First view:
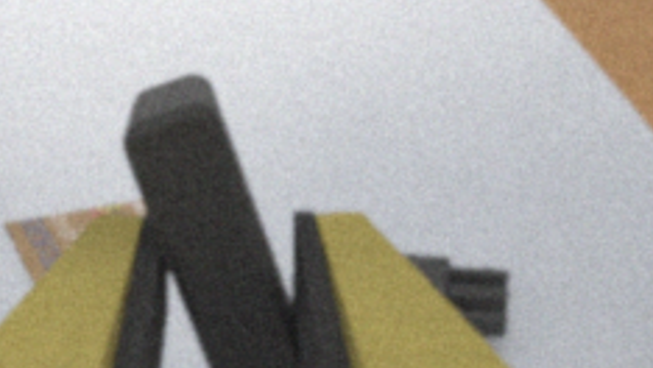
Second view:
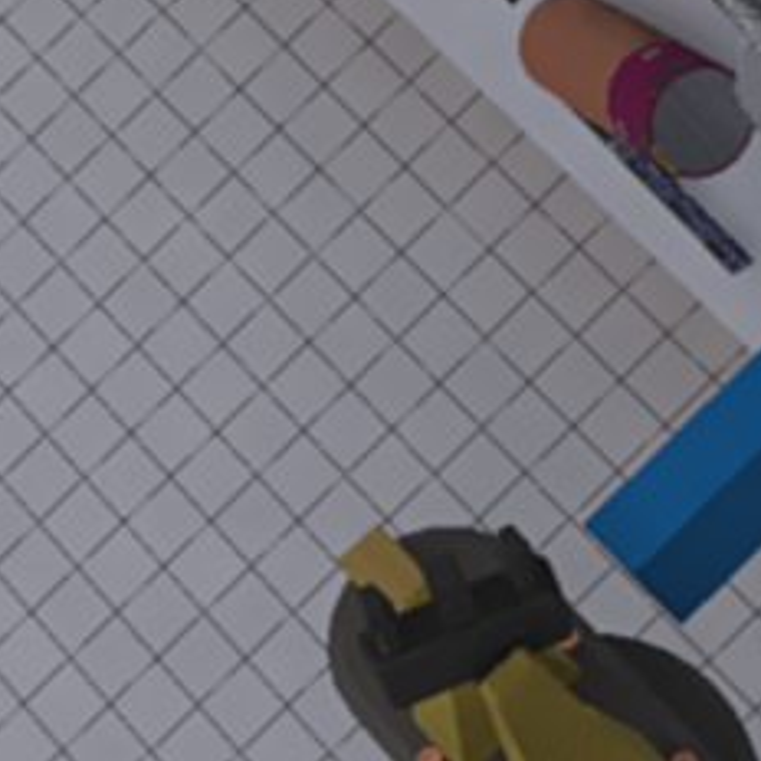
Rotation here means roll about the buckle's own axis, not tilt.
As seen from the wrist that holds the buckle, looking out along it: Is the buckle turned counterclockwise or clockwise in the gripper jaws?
Counterclockwise
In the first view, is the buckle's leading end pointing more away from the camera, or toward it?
Away
